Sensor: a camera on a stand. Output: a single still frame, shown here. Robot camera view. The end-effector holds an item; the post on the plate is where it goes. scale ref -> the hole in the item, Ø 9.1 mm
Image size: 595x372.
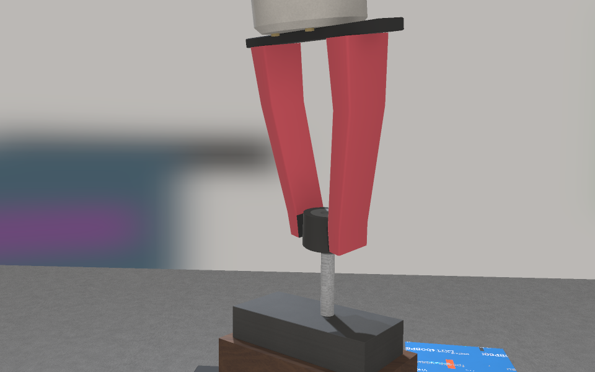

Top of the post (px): [327, 253]
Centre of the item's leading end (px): [326, 245]
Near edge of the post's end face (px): [327, 254]
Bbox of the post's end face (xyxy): [321, 251, 334, 254]
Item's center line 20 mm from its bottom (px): [327, 215]
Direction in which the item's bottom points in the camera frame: [-0.03, 0.98, 0.19]
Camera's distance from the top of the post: 31.0 cm
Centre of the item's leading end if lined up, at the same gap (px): [327, 246]
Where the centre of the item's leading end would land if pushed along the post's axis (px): [326, 252]
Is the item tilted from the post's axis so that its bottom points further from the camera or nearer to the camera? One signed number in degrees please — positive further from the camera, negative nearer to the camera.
+7.8
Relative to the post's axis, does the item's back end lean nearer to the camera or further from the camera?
Nearer
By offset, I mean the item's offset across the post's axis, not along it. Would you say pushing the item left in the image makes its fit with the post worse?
Yes
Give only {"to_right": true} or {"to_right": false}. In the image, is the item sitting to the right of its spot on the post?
{"to_right": false}
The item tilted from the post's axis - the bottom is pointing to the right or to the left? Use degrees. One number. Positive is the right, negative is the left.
-1.6
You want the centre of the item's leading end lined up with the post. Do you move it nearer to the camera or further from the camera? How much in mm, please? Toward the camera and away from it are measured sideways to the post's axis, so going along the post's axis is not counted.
Unclear from this view: somewhere between 5.0 mm nearer and 9.0 mm further. I'd look again from closer, or from another side.
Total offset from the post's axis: 1.9 mm
